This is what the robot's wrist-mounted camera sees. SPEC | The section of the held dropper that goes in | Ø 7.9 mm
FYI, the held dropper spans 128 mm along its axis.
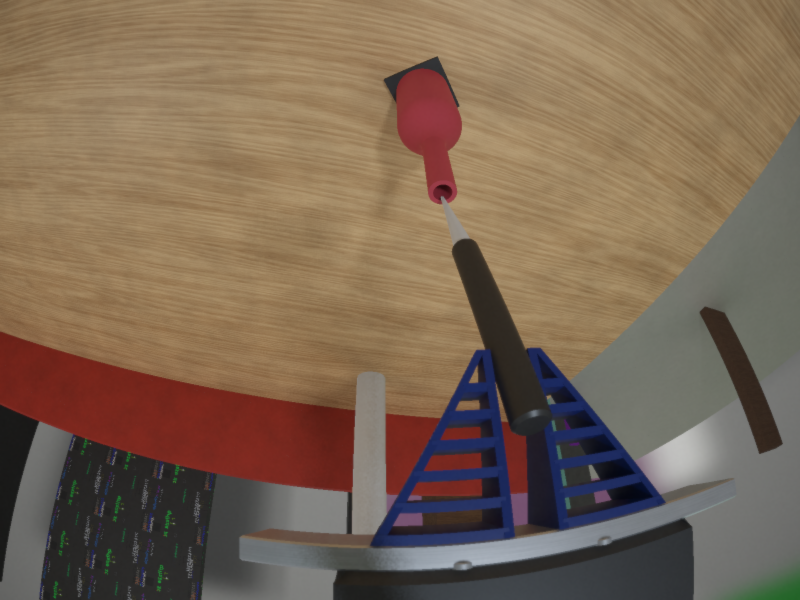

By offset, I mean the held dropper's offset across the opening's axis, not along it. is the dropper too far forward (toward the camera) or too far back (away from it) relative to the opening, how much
too far back, 2.8 mm

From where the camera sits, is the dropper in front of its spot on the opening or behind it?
behind

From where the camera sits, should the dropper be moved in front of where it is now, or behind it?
in front

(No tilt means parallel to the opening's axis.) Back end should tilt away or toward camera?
away

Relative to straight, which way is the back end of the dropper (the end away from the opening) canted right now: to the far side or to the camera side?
Camera side

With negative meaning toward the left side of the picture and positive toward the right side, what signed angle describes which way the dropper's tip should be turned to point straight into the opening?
+6°

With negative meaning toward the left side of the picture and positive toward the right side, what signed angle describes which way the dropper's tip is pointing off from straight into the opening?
-6°

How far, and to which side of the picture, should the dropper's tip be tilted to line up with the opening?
6° to the right
